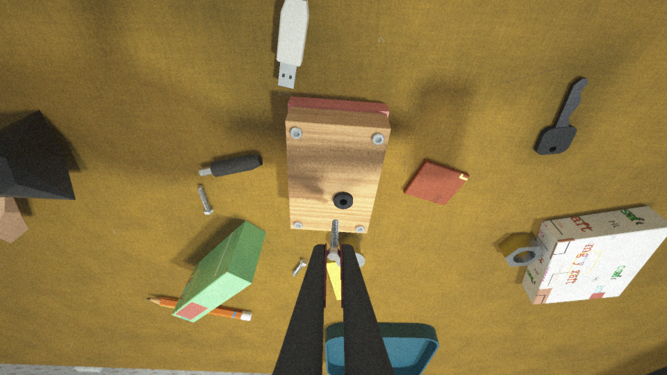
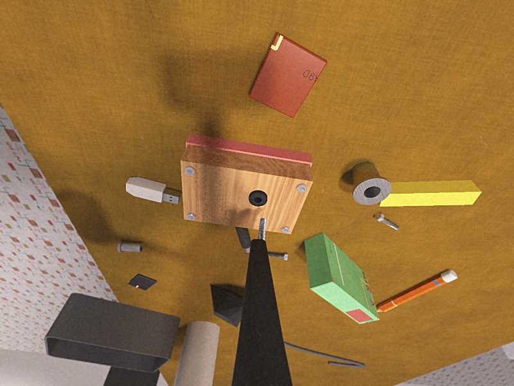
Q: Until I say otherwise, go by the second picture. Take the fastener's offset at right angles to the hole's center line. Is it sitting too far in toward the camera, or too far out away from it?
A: Too far out away from it
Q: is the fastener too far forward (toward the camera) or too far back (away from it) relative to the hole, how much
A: too far back, 5 mm
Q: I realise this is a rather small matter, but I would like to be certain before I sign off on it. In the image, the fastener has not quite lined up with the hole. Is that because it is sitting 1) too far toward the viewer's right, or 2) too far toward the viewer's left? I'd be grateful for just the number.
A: 1
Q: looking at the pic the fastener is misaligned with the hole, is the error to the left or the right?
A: to the right
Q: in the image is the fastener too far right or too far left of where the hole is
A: too far right
